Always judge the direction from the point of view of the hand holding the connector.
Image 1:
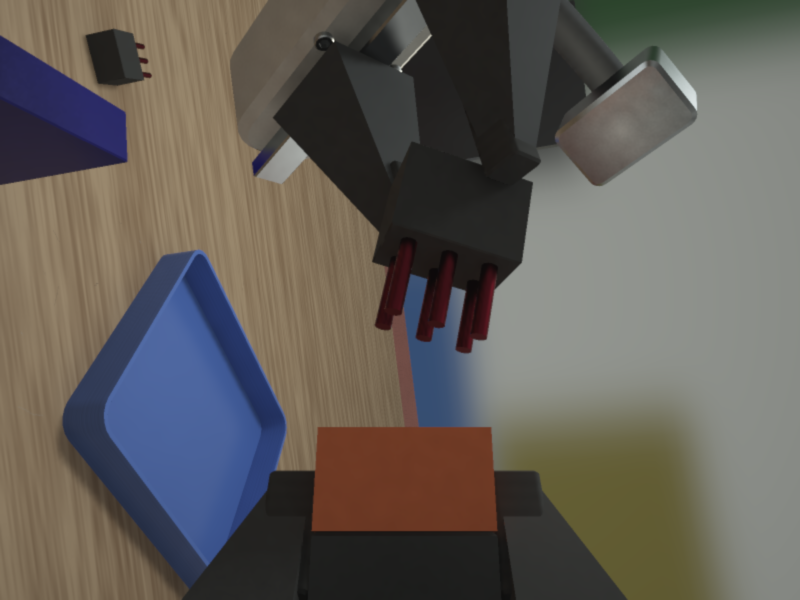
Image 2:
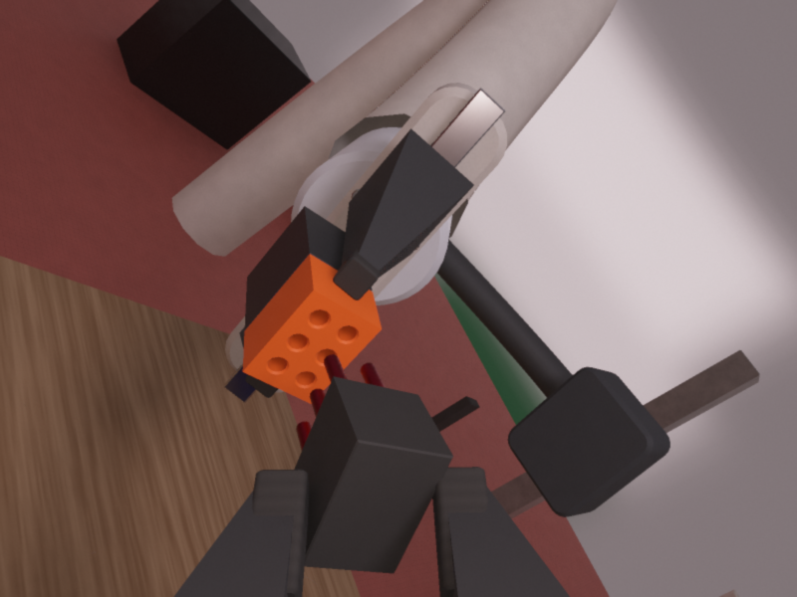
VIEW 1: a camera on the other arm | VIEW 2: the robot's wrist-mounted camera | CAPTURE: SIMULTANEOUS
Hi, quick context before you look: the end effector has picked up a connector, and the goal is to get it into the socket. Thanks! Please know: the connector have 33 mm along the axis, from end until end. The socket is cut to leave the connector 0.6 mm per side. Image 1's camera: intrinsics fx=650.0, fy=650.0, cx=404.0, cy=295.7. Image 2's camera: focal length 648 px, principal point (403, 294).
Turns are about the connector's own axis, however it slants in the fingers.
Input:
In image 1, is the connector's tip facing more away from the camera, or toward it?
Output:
Toward
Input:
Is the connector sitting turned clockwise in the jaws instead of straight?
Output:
Yes
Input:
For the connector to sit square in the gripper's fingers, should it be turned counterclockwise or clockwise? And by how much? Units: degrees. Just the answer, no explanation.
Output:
Counterclockwise, 22.5°
